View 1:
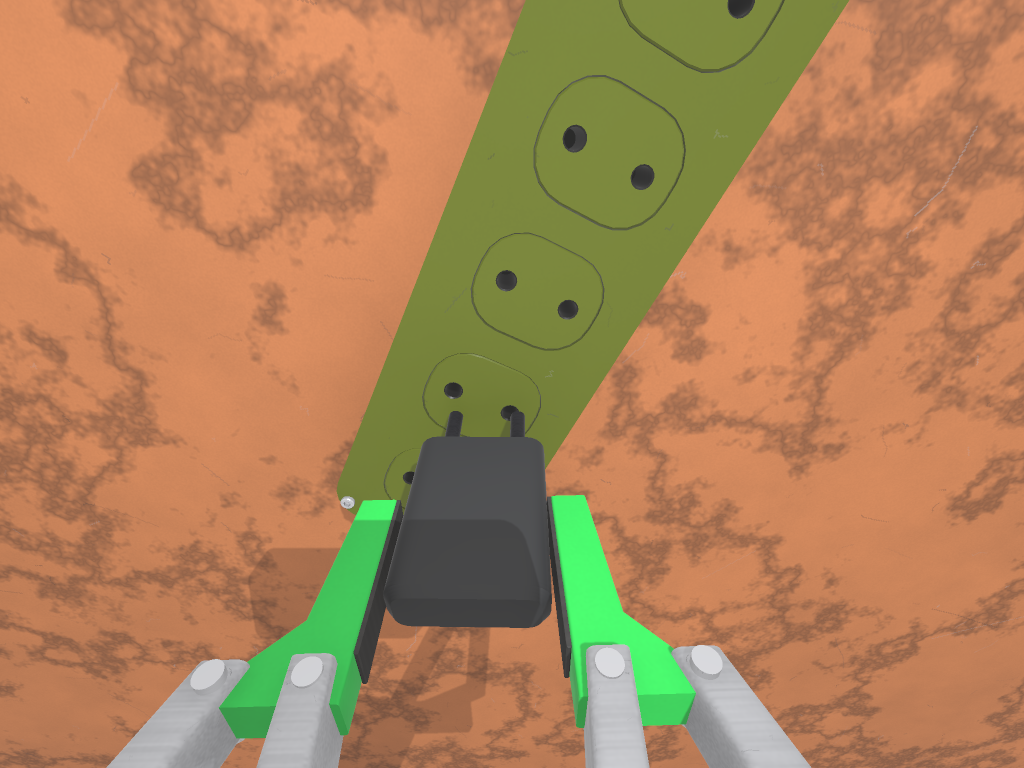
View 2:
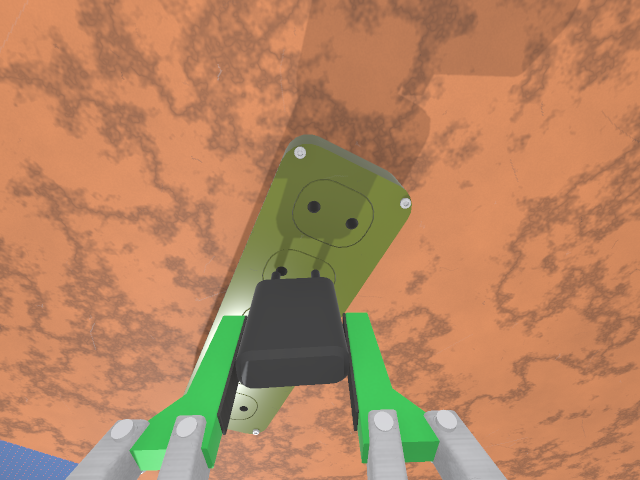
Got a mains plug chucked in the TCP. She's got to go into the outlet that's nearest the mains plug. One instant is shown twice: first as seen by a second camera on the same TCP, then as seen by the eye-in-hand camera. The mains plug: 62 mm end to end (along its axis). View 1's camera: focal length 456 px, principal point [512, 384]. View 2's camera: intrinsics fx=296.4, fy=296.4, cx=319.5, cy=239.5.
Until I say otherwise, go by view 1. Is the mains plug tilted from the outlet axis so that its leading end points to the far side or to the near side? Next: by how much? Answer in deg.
near side, 7°

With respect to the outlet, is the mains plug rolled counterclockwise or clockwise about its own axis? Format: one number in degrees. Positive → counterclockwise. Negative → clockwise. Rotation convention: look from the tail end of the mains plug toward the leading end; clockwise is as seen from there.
26

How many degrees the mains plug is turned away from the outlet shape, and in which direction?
26° counterclockwise

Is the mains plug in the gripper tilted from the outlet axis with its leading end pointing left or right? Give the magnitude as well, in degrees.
right, 2°

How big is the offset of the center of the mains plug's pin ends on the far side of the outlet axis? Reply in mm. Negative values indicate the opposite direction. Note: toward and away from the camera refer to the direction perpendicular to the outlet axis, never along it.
3.6
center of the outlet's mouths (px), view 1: [482, 402]
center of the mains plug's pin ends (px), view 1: [487, 415]
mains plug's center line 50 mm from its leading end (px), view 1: [472, 560]
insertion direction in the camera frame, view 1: [-0.02, -0.48, 0.88]
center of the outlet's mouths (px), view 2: [299, 277]
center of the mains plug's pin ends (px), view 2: [295, 273]
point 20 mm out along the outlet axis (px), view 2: [297, 304]
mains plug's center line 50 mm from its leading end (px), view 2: [294, 344]
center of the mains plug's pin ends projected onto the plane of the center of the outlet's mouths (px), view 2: [295, 271]
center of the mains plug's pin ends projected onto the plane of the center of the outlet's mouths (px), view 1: [487, 412]

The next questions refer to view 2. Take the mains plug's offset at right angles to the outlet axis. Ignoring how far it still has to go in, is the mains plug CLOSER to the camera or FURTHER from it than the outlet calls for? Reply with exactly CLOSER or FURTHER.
CLOSER

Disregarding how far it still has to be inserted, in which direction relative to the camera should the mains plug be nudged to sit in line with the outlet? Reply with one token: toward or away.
away
